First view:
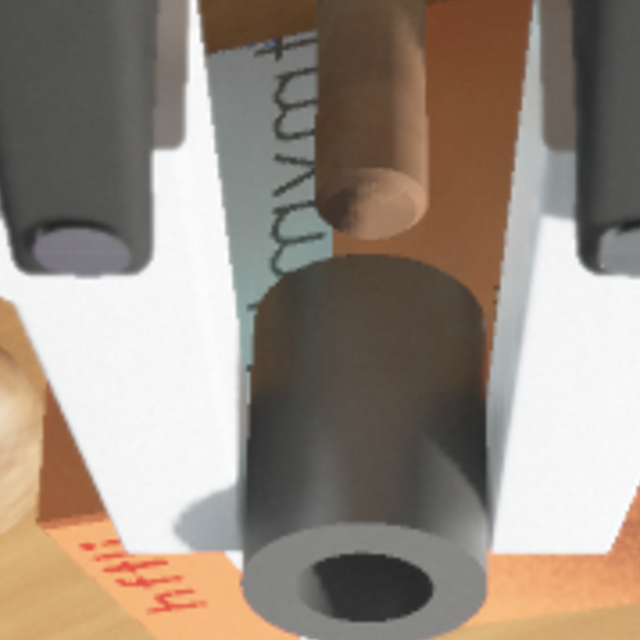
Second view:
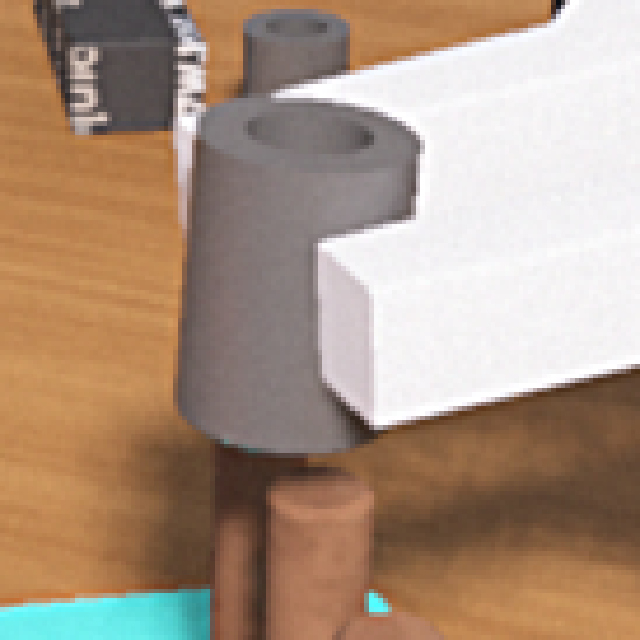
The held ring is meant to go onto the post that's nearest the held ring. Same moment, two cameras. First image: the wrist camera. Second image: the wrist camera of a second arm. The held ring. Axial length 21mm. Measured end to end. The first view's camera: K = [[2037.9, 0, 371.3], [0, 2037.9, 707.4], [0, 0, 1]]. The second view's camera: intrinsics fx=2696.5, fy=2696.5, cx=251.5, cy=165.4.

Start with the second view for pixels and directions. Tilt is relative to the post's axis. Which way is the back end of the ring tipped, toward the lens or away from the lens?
Away from the lens

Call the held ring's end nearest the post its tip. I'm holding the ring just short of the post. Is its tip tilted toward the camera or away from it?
Toward the camera.

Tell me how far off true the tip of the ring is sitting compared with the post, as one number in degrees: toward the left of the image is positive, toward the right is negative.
3°

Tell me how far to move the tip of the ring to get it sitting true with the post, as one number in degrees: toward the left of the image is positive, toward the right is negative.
-3°

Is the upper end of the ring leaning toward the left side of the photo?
No

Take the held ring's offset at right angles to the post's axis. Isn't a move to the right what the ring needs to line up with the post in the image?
Yes

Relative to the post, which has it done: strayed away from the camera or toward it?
toward
